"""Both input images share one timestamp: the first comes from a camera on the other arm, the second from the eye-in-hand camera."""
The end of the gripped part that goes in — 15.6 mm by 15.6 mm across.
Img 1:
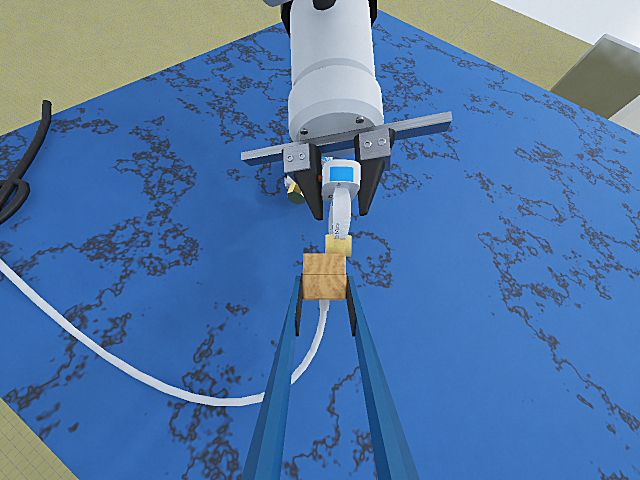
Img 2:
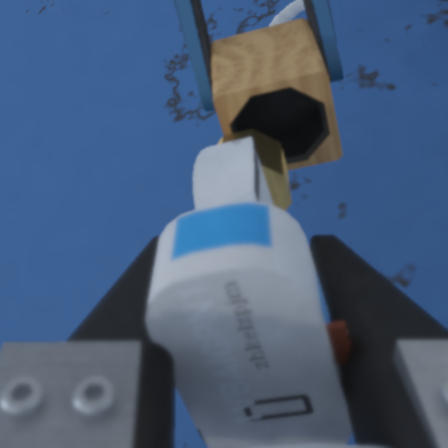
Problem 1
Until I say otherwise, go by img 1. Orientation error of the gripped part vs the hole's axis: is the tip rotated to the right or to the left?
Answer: Left

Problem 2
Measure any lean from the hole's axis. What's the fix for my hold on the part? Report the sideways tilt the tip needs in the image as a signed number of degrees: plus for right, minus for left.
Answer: 2°

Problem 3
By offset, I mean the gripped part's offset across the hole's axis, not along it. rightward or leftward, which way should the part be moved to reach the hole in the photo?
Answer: leftward

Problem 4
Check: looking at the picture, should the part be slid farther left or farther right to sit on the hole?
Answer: Farther left

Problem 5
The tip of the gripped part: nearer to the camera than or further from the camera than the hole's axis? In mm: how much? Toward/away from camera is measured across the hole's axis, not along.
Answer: Further, 5.9 mm

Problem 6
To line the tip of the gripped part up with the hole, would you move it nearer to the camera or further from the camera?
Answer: Nearer

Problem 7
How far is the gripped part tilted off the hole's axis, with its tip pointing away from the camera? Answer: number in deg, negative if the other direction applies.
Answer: 7
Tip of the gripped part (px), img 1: (337, 257)
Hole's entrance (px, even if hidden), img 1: (324, 257)
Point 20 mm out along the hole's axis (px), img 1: (323, 224)
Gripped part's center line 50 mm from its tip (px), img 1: (339, 178)
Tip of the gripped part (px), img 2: (247, 160)
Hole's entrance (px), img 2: (280, 129)
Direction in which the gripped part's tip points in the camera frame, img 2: [0.09, -0.48, 0.87]
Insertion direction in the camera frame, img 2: [0.02, -0.58, 0.82]
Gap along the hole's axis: 1.1 mm
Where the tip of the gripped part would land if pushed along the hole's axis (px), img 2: (247, 157)
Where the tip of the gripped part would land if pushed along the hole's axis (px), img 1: (337, 259)

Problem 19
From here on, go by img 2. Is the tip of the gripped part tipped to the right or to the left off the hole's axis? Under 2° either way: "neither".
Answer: Right

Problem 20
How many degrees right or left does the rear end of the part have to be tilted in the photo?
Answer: 3° right.

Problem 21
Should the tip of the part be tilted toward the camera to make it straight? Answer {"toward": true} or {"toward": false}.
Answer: {"toward": true}

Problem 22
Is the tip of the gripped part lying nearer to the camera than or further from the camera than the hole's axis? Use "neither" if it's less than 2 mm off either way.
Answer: Further
